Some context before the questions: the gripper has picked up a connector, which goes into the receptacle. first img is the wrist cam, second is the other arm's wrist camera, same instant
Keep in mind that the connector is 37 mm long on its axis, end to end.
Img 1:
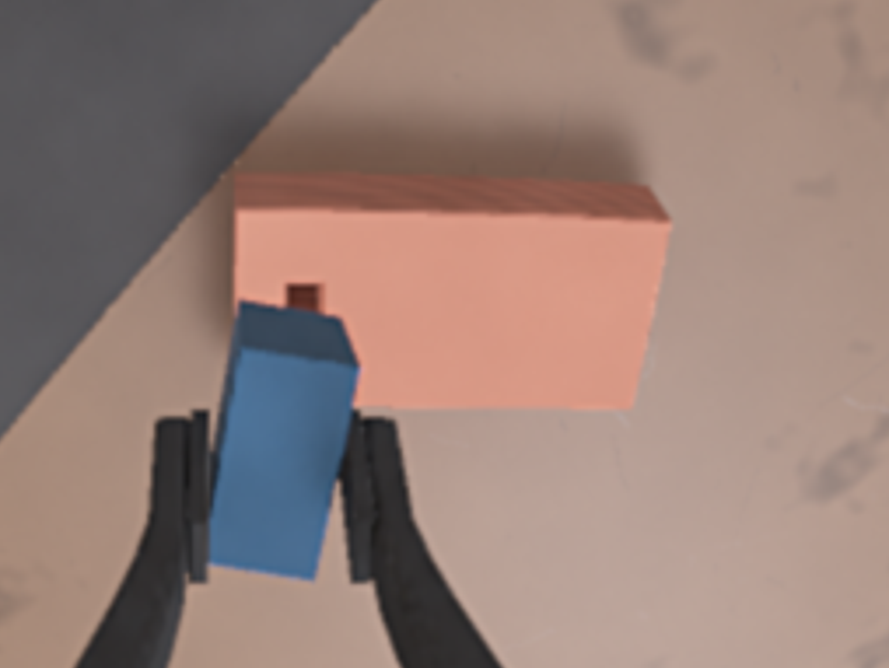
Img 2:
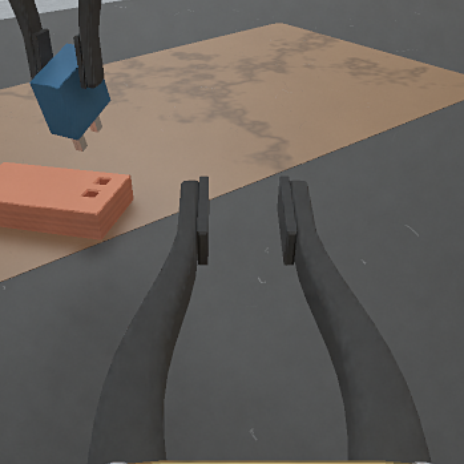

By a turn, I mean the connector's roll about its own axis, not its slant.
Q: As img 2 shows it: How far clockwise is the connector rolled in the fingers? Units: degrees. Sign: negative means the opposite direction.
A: 10
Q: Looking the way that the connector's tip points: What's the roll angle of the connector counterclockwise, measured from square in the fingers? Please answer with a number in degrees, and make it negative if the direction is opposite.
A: -10
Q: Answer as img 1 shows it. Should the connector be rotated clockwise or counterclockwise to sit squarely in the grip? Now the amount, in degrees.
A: counterclockwise, 10 degrees
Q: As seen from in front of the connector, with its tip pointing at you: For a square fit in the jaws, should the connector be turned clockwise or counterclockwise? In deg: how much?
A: clockwise, 10 degrees
